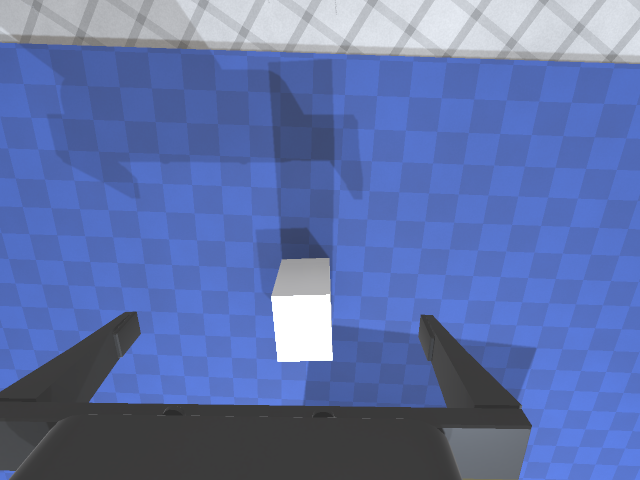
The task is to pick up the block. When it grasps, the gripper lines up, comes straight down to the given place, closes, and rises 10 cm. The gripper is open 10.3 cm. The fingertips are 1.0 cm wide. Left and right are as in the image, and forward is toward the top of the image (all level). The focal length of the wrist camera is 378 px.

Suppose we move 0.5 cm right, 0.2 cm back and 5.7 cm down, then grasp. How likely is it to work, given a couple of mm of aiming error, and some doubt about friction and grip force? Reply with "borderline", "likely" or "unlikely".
borderline
